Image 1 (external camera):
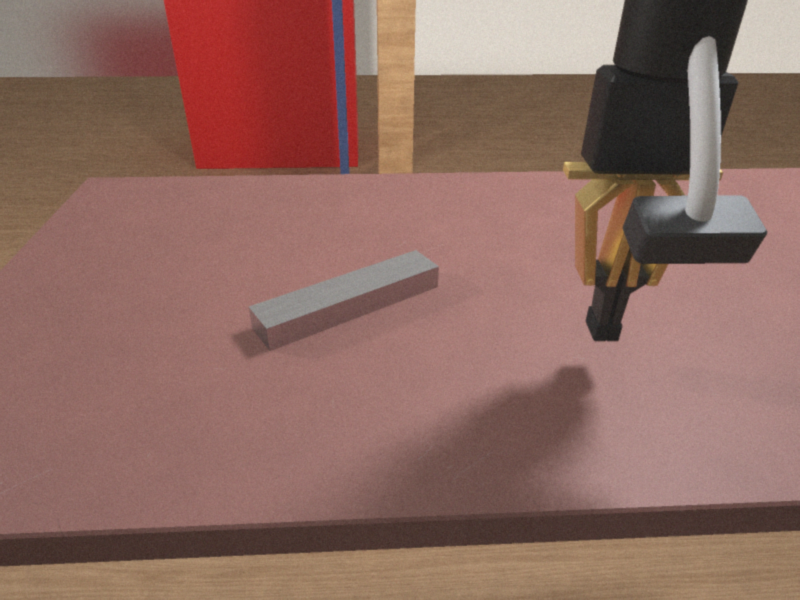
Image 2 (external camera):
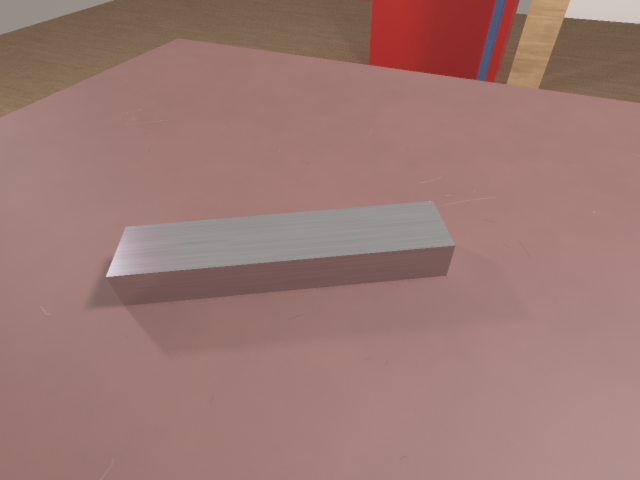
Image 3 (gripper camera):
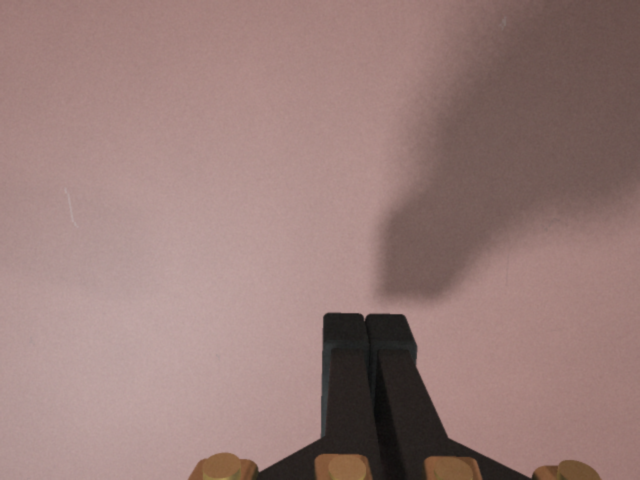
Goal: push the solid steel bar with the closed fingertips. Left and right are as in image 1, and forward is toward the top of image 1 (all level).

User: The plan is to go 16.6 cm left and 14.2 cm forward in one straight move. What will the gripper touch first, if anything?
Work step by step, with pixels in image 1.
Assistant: Path of the gripper's tip: [601, 331] to [382, 238]
Height above the table: 3.2 cm to 3.2 cm
Nothing is in the way.
Answer: Nothing
